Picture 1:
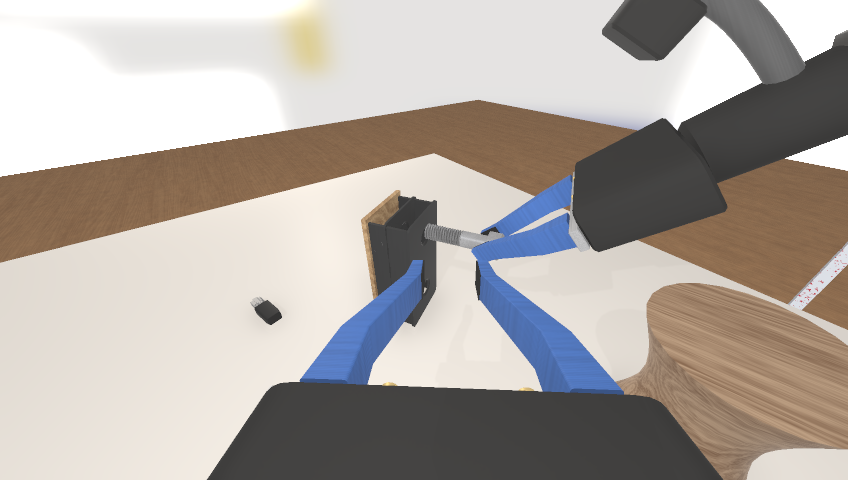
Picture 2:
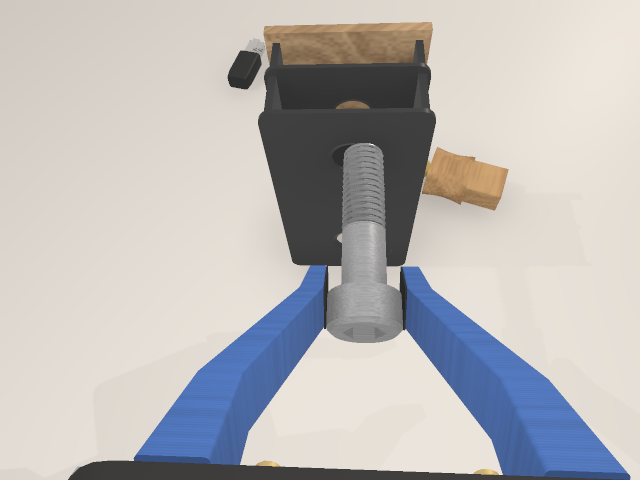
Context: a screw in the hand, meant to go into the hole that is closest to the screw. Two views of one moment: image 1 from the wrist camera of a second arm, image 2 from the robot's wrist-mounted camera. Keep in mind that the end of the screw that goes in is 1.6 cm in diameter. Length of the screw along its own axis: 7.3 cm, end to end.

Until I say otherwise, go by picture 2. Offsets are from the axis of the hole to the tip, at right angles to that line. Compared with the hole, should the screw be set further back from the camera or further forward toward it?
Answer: Further back

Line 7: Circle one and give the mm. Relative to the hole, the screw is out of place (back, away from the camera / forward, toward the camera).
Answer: Forward, toward the camera, 3 mm

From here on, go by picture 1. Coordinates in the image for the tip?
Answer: [427, 230]

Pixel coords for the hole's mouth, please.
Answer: [425, 236]

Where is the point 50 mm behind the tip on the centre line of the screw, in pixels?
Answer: [476, 242]

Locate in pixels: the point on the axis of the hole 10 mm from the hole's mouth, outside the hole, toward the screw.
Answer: [435, 238]

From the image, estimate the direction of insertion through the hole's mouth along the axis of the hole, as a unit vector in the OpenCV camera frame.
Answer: [-0.92, -0.22, 0.34]

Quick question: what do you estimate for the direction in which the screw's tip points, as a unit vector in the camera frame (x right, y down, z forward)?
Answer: [-0.92, -0.22, 0.34]

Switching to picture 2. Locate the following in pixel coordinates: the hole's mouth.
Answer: [352, 159]

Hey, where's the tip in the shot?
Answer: [363, 154]

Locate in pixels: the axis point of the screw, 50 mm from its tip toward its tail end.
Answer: [364, 269]

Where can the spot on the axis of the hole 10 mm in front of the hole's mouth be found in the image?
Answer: [352, 180]

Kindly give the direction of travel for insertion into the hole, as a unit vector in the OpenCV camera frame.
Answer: [0.04, -0.87, 0.49]

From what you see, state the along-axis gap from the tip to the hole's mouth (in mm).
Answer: 0 mm

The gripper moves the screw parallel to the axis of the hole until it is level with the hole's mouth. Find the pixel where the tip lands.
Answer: [363, 154]

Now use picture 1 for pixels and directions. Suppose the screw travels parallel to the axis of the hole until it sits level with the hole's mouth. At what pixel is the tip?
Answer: [427, 230]

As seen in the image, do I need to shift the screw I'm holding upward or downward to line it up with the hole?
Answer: downward

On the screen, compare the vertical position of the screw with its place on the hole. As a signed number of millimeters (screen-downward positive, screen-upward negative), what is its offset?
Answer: -5 mm
